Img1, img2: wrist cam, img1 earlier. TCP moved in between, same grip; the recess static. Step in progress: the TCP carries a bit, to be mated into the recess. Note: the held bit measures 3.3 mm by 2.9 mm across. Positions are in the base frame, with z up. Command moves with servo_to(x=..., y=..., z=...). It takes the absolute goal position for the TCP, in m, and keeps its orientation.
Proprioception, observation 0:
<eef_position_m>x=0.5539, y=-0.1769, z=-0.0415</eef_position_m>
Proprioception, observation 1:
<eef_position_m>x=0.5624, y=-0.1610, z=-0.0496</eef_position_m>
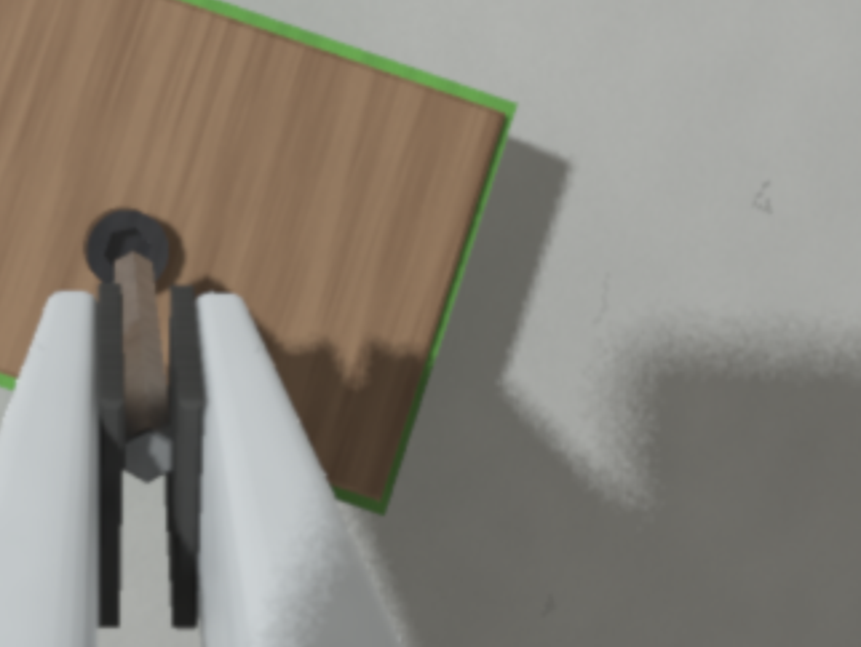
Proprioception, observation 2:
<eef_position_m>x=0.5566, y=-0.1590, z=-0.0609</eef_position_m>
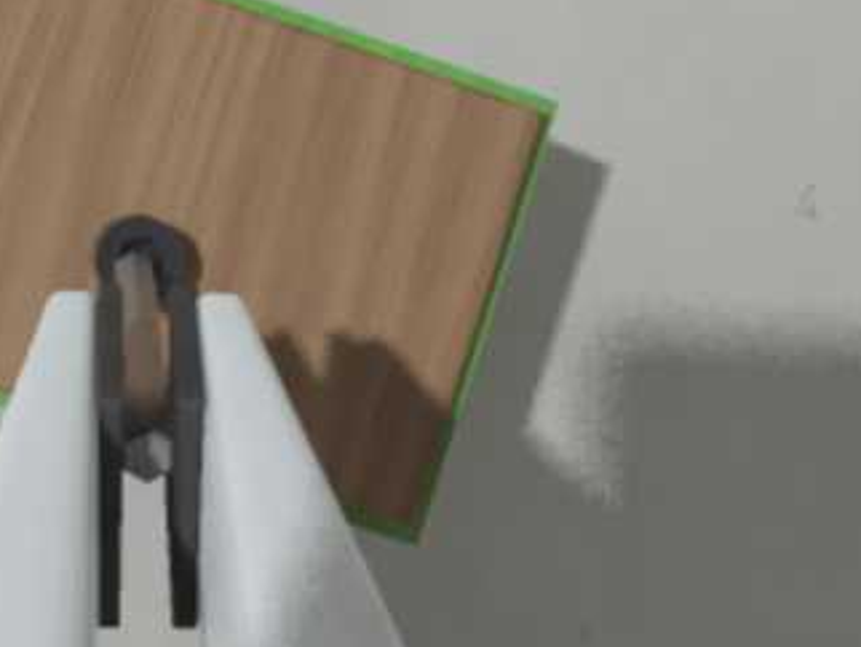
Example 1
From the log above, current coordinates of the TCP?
x=0.5566, y=-0.1590, z=-0.0609
